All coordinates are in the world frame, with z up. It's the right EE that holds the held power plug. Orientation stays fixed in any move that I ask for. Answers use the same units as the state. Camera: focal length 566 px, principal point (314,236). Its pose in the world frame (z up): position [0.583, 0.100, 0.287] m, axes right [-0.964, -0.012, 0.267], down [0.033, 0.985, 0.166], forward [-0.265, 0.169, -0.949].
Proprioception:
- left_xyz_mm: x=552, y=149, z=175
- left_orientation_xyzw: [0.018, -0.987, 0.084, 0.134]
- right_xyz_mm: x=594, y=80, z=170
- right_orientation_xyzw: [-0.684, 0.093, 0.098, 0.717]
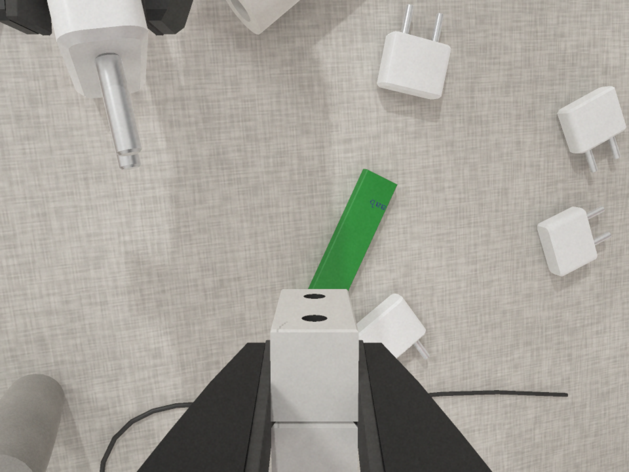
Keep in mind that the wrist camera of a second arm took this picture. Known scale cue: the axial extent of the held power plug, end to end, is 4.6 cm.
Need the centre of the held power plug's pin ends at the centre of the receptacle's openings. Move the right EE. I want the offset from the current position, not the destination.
x=-37, y=31, z=-2
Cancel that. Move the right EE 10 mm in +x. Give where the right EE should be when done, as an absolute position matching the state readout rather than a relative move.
x=604, y=80, z=170
